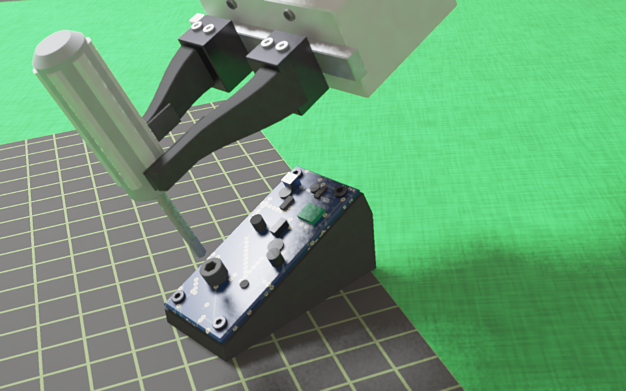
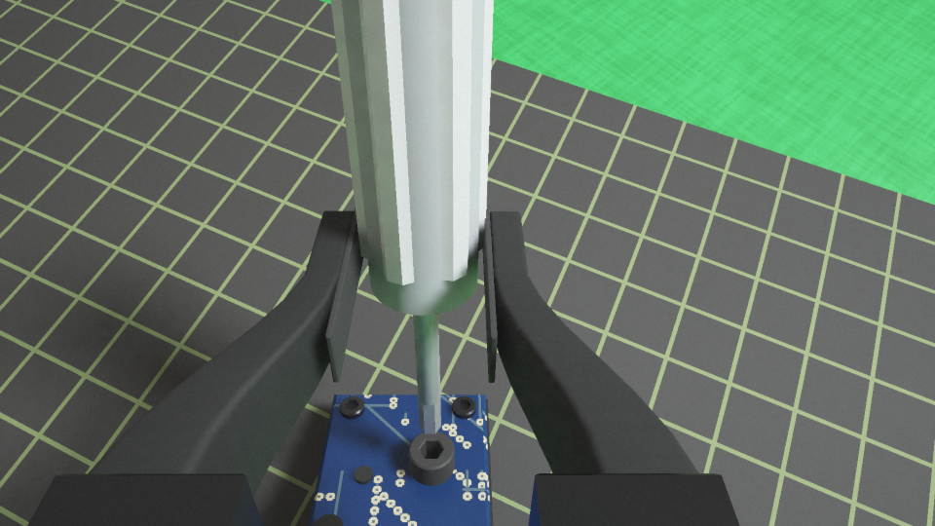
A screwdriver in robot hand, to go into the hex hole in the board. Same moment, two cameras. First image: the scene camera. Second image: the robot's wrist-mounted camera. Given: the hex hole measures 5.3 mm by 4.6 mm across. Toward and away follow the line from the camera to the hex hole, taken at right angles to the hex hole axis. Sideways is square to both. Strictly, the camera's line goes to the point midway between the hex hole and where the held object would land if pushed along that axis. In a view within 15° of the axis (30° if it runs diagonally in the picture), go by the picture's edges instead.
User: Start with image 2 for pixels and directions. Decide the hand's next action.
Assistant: It's lined up and straight, so guide it straight in.
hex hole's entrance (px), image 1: (210, 266)
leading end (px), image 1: (201, 254)
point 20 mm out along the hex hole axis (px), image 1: (187, 234)
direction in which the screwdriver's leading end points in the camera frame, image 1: [0.35, 0.68, 0.65]
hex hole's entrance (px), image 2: (431, 448)
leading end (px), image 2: (430, 426)
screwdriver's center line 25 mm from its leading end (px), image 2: (427, 345)
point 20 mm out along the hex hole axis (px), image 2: (428, 389)
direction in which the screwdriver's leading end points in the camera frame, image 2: [-0.01, 0.78, 0.62]
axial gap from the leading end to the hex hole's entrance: 8 mm
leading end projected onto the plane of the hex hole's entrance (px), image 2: (431, 448)
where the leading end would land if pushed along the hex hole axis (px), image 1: (210, 266)
